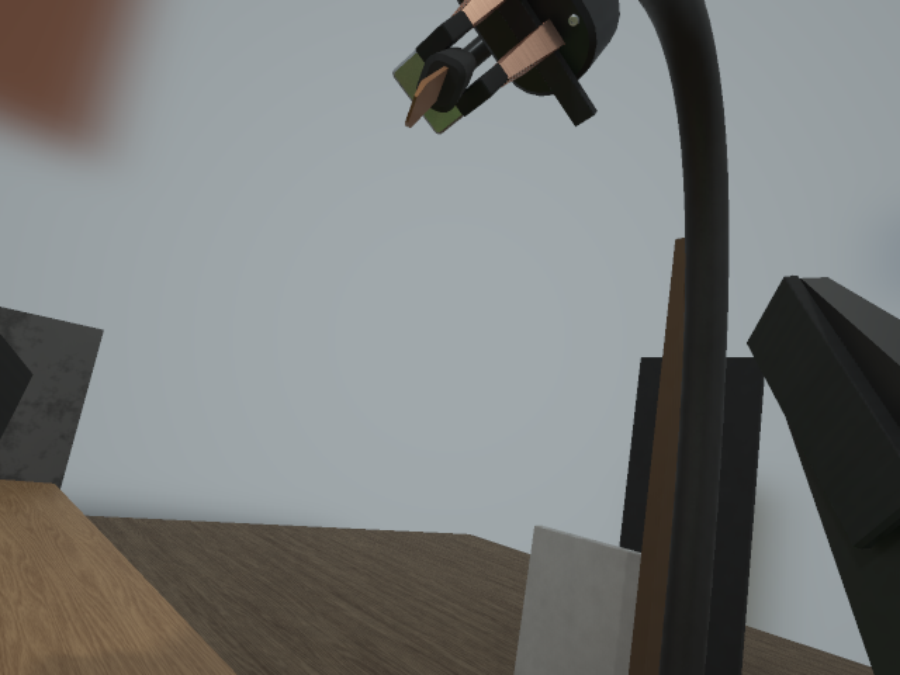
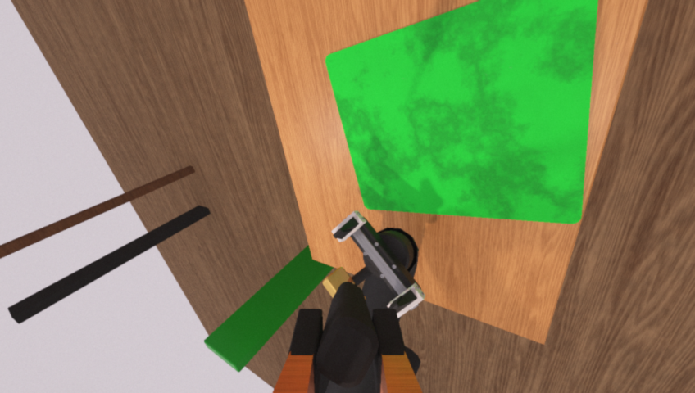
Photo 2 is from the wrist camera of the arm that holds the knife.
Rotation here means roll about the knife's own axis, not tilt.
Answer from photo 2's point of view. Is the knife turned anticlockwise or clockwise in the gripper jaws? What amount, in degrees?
clockwise, 30°

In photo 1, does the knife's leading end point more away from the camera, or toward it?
toward

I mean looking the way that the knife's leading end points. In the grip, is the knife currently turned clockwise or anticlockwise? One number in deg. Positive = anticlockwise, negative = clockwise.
-30
